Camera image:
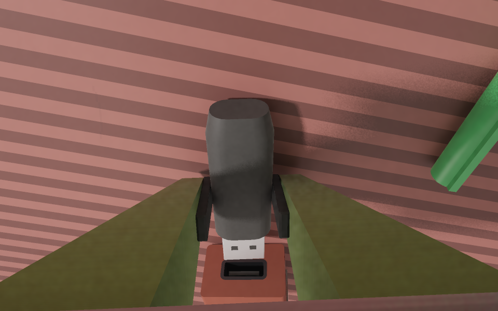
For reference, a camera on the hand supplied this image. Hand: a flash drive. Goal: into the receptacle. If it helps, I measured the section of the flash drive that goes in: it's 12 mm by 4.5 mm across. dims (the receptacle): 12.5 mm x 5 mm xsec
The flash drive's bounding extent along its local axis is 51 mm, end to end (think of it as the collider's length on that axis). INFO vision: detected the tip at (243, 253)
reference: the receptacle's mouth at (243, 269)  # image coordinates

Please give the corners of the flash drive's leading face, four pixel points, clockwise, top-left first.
(224, 247), (263, 246), (264, 258), (223, 260)

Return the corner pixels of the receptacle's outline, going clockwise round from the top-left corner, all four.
(225, 262), (263, 262), (263, 276), (223, 276)

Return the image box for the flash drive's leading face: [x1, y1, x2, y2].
[223, 246, 264, 260]

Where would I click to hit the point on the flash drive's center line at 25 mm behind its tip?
(241, 194)

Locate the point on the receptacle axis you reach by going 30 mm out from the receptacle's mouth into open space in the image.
(231, 211)

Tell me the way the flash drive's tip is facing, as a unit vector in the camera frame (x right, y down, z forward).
[0.01, 0.77, 0.64]

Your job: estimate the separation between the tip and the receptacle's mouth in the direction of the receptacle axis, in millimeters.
9 mm

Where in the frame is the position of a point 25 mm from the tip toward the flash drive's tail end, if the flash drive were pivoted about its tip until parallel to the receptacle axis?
(233, 201)

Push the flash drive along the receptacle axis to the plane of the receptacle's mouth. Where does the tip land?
(246, 268)

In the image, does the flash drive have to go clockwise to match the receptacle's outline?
Yes.

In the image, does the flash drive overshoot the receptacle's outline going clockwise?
No.

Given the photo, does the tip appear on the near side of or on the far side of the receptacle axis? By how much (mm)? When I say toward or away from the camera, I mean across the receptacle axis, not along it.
0 mm

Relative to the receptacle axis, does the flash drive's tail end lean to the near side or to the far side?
far side

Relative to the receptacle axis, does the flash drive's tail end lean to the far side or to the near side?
far side

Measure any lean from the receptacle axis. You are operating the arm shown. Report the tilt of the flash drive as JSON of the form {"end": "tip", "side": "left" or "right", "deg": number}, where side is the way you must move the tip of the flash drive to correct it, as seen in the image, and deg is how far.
{"end": "tip", "side": "right", "deg": 6}

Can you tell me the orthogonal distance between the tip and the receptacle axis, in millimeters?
1 mm
